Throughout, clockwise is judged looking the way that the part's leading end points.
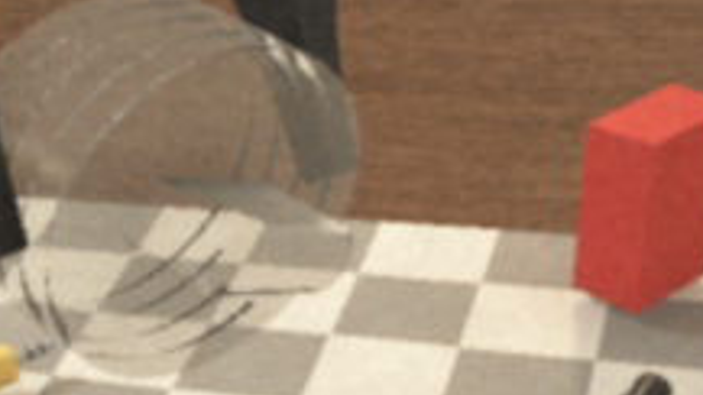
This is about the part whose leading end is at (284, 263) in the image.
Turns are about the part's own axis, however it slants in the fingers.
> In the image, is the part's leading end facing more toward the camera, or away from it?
toward
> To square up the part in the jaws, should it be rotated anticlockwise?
no
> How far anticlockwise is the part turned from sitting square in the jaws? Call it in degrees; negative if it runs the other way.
12
